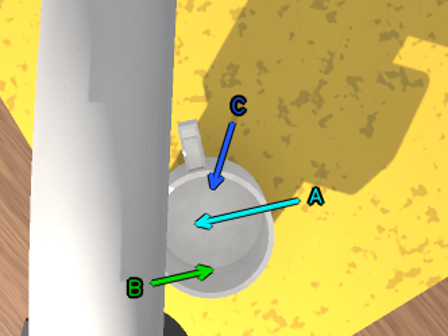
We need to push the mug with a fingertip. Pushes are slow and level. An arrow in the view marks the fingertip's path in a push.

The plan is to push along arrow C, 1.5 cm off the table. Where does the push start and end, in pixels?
From (232, 124) to (212, 187)

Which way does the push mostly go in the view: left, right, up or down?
down

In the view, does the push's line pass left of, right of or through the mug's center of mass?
Through it

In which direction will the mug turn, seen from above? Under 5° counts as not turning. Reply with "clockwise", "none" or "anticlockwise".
none
